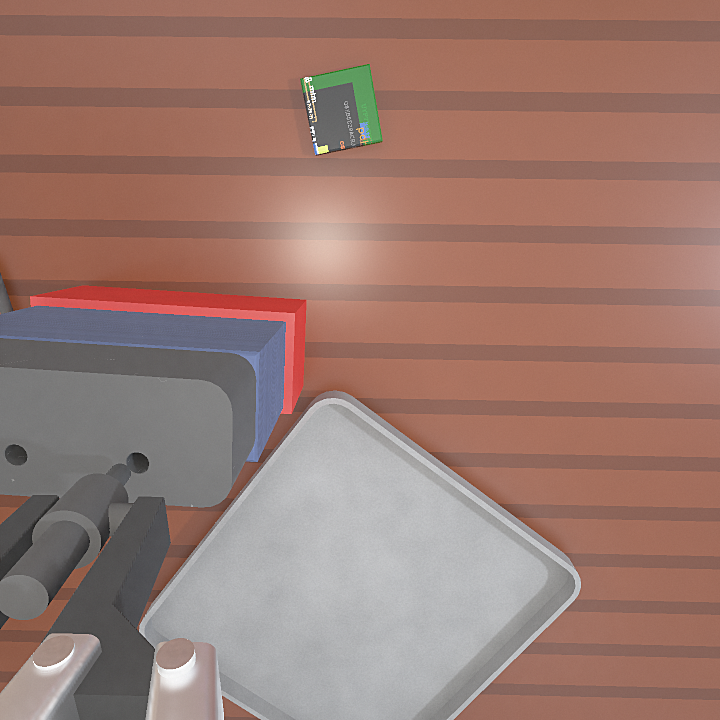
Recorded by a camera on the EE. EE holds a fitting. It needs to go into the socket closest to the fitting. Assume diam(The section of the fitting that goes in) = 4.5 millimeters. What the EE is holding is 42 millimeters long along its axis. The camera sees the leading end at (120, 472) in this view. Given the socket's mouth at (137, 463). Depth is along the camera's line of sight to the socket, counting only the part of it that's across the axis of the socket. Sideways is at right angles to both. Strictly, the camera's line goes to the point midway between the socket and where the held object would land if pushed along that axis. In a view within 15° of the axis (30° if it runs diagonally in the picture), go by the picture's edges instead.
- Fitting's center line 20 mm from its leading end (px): (83, 519)
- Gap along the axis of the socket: 3.8 mm
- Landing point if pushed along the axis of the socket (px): (128, 465)
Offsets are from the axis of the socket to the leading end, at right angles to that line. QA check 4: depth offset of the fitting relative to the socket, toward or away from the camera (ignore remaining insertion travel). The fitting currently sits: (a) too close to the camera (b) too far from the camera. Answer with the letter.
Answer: b
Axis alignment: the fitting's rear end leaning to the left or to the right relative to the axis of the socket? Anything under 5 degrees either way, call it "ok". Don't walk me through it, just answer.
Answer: ok
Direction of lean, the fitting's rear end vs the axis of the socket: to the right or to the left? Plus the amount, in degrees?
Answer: 4 degrees right
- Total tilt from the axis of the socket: 5 degrees
